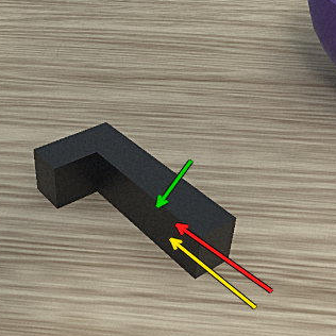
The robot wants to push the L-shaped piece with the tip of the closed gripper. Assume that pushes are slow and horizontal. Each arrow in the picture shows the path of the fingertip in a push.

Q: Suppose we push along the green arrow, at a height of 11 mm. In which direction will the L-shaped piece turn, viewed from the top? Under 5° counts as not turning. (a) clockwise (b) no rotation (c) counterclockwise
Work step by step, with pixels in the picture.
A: The push goes from (190, 161) to (158, 205).
In the picture, it goes mostly down.
The center of mass is at (129, 187).
The push's line passes right of the center of mass.
Pushing down, right of the center of mass, turns it clockwise.
Answer: a
